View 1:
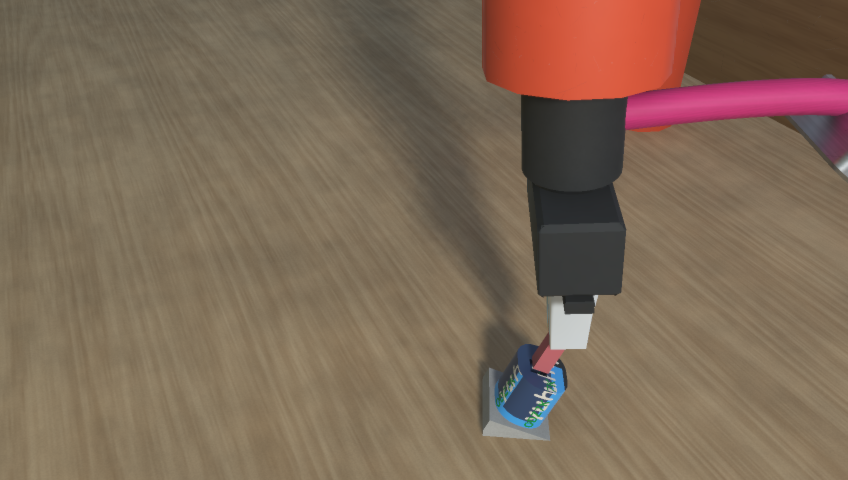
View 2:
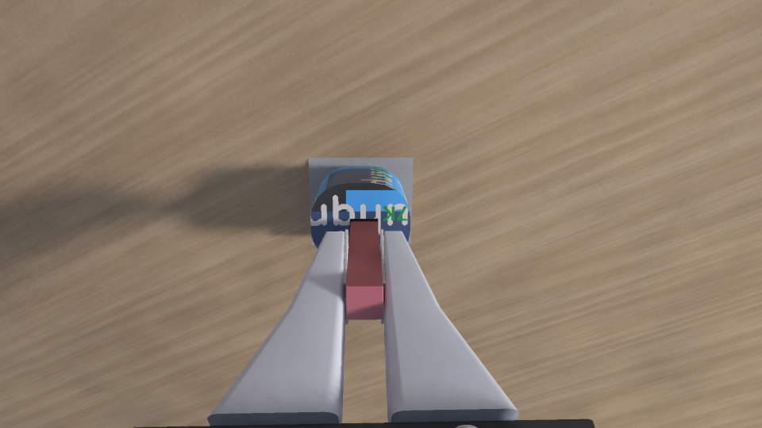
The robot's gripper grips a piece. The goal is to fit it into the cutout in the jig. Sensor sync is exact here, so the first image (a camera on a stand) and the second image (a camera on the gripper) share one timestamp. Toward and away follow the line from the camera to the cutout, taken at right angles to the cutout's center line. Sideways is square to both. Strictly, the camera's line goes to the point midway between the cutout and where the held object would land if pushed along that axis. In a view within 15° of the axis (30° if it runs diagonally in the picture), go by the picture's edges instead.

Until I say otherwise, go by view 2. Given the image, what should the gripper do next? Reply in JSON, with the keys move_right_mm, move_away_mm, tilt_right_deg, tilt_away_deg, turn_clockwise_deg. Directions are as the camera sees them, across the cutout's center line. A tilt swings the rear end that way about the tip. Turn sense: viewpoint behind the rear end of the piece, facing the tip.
{"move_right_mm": -0.1, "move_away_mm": 0.0, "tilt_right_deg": 0, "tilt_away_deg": 0, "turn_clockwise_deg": 0}
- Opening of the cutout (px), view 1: [538, 367]
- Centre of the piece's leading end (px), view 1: [539, 365]
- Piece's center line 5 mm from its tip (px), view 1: [544, 358]
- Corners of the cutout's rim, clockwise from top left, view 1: [529, 358], [545, 364], [547, 377], [530, 371]
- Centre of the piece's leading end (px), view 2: [364, 234]
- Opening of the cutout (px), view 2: [363, 232]
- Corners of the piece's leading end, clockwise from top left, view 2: [350, 221], [377, 221], [377, 246], [351, 246]
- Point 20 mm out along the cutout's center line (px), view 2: [364, 256]
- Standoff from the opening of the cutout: 2 mm
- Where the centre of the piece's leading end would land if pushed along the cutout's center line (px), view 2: [364, 232]
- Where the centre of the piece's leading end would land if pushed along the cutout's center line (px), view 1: [538, 367]
